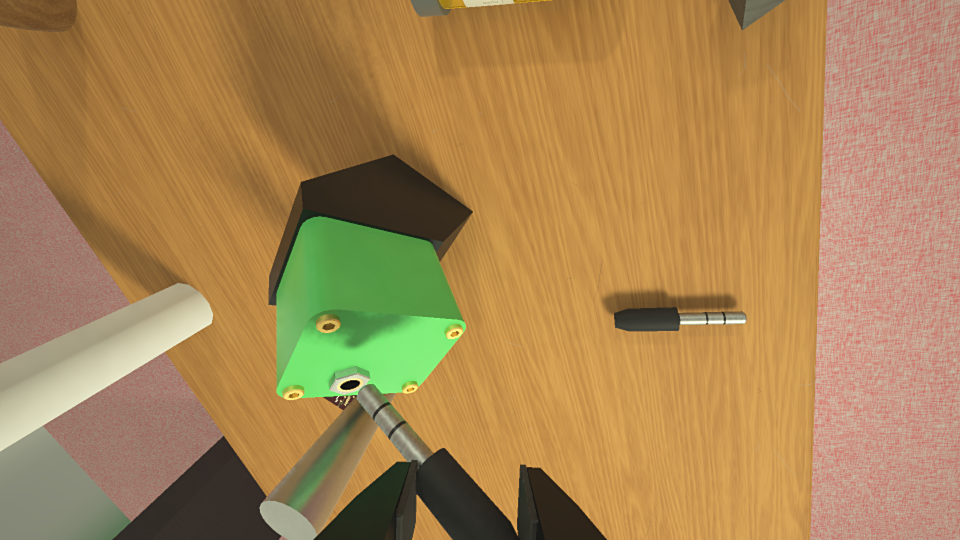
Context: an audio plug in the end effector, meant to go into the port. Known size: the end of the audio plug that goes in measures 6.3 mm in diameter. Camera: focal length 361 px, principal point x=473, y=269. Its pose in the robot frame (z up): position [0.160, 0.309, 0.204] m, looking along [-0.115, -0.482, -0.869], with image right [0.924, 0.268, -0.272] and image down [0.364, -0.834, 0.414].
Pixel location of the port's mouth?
x=350, y=384

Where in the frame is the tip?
x=364, y=389

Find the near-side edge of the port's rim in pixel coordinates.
x=349, y=380

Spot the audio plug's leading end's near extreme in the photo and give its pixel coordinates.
x=363, y=386

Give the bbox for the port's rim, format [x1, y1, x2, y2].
[340, 379, 360, 390]

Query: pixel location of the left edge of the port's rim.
x=340, y=387

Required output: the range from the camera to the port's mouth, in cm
14.1 cm

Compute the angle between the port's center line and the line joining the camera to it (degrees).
62

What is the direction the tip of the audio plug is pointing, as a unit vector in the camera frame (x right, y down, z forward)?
[-0.71, -0.53, 0.47]

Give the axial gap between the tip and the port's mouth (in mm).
11.8

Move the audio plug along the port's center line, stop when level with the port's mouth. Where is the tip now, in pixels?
x=358, y=357

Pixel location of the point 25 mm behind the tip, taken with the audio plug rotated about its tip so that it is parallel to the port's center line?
x=378, y=476

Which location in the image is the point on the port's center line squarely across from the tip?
x=354, y=416

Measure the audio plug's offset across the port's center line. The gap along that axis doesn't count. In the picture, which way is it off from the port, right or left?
right

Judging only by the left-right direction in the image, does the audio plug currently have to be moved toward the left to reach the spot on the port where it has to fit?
Yes

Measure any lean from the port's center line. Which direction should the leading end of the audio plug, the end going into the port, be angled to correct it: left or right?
right

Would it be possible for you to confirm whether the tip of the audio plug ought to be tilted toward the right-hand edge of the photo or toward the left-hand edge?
It ought to be tilted toward the right-hand edge.

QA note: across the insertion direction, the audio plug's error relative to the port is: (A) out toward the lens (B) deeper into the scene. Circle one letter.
A

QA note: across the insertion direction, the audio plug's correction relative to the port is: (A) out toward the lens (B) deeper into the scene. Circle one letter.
B

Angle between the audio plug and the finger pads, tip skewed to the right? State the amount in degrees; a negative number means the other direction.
-47

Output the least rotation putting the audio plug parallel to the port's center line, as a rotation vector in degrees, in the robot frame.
[4, -23, -9]

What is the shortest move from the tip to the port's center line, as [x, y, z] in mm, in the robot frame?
[-2.5, -16.9, -2.1]

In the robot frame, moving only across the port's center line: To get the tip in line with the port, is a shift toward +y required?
no
